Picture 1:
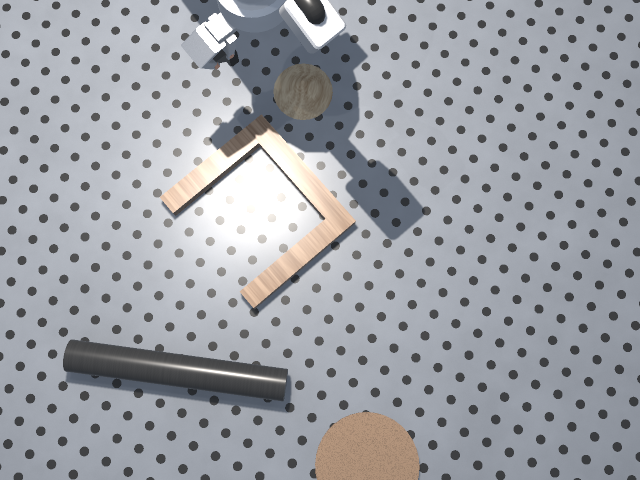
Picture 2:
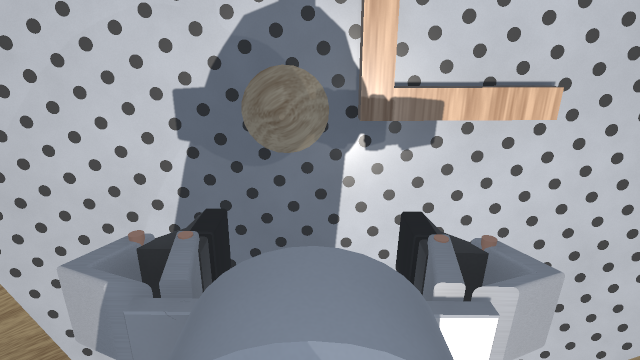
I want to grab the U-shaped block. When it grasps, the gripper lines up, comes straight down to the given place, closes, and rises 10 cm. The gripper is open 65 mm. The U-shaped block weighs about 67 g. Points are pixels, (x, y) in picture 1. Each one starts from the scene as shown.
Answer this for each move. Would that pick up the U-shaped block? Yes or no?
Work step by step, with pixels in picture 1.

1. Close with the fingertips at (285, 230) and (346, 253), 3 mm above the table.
Way in: clear.
The fingers overlap it by 11 mm from their tips.
Width at the pads: 35 mm
Once gripped, the pads press on it head-on.
Weight: about 67 g
Center of mass: (269, 200), 62 mm horizontally from the middle of where it's gripped
The pads can hold that.
Answer: Yes

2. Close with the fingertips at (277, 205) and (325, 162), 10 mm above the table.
Way in: clear.
The fingers overlap it by 4 mm from their tips.
Width at the pads: 21 mm
Once gripped, the pads press on it head-on.
Weight: about 67 g
Center of mass: (269, 200), 41 mm horizontally from the middle of where it's gripped
The pads can hold that.
Answer: Yes

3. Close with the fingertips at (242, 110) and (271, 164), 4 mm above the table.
Way in: a finger hits the U-shaped block at (274, 160).
Answer: No

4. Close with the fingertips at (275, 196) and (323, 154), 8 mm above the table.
Way in: clear.
The fingers overlap it by 7 mm from their tips.
Width at the pads: 21 mm
Once gripped, the pads press on it head-on.
Weight: about 67 g
Center of mass: (269, 200), 41 mm horizontally from the middle of where it's gripped
The pads can hold that.
Answer: Yes

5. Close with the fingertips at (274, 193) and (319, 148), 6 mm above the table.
Way in: clear.
The fingers overlap it by 8 mm from their tips.
Width at the pads: 22 mm
Once gripped, the pads press on it head-on.
Weight: about 67 g
Center of mass: (269, 200), 41 mm horizontally from the middle of where it's gripped
The pads can hold that.
Answer: Yes

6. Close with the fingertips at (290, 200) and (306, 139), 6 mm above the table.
Way in: clear.
The fingers overlap it by 8 mm from their tips.
Width at the pads: 41 mm
Once gripped, the pads press on it head-on.
Weight: about 67 g
Center of mass: (269, 200), 41 mm horizontally from the middle of where it's gripped
The pads can hold that.
Answer: Yes

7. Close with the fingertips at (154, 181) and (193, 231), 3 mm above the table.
Way in: clear.
The fingers overlap it by 11 mm from their tips.
Width at the pads: 21 mm
Once gripped, the pads press on it head-on.
Weight: about 67 g
Center of mass: (269, 200), 96 mm horizontally from the middle of where it's gripped
The pads can hold that.
Answer: Yes
